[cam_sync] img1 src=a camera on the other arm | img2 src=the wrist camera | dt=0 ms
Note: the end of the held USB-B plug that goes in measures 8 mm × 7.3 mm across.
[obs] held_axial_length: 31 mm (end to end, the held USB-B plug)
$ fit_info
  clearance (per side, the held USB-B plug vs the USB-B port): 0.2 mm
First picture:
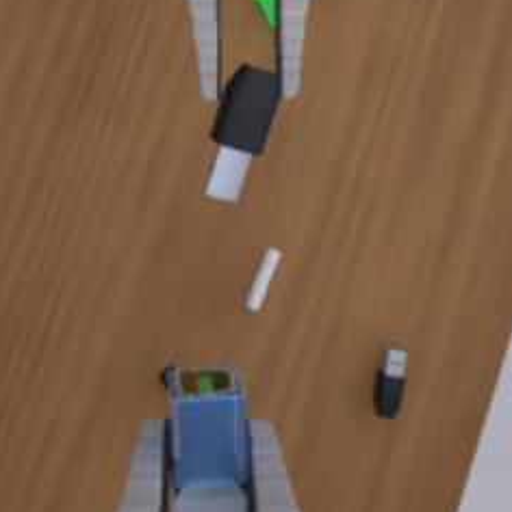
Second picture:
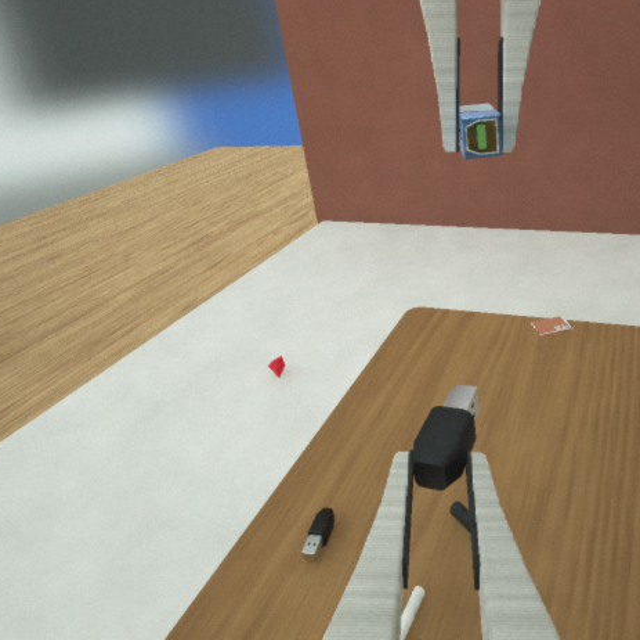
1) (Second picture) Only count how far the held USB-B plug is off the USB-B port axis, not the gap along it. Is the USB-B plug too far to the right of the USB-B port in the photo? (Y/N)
N
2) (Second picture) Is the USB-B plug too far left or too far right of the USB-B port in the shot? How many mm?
Left, 16.7 mm
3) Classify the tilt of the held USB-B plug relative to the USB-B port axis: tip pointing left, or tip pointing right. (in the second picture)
Right
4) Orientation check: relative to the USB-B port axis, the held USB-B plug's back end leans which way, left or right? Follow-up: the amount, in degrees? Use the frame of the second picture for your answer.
Left, 19°
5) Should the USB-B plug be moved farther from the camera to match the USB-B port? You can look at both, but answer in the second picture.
No
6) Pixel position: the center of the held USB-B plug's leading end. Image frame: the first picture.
(219, 196)
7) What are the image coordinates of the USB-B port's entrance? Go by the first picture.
(205, 381)
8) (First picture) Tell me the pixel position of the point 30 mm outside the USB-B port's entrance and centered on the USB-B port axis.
(201, 182)
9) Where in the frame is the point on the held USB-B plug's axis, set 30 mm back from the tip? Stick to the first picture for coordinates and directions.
(258, 72)
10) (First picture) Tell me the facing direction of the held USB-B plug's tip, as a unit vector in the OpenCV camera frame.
[-0.30, 0.95, 0.02]
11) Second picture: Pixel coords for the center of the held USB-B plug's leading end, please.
(465, 396)
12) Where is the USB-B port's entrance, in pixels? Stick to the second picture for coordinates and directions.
(482, 137)
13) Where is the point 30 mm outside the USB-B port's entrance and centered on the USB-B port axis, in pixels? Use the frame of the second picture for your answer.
(493, 157)
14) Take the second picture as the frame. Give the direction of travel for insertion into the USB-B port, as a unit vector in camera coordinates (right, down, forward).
[0.02, -0.29, 0.96]
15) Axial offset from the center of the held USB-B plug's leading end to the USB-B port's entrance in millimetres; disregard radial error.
12.4 mm
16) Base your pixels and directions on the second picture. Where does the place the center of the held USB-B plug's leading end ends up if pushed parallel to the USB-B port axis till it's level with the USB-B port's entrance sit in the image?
(463, 372)
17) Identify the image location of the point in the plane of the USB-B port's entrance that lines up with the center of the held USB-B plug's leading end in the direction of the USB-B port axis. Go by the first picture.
(220, 248)
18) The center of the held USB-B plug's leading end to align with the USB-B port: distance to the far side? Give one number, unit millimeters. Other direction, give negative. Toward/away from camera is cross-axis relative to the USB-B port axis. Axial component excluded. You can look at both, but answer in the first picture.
-71.1
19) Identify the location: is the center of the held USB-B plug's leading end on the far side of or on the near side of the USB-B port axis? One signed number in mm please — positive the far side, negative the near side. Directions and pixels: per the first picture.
71.1
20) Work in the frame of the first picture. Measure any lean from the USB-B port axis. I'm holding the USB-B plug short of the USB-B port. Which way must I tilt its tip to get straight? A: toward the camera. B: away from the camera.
B
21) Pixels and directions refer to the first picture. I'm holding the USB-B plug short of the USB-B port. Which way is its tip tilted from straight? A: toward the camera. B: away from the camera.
A
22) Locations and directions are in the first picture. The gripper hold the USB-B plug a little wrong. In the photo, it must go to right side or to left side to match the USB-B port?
Left side
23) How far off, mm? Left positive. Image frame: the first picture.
-3.1 mm
